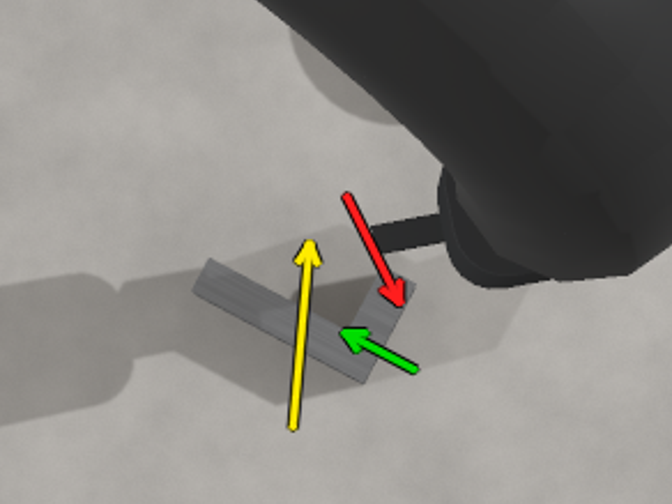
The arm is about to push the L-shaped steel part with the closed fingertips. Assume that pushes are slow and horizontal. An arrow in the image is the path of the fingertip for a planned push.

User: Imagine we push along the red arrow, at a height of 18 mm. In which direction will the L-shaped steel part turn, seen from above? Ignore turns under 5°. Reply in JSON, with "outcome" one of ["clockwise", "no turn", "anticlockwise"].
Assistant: {"outcome": "clockwise"}
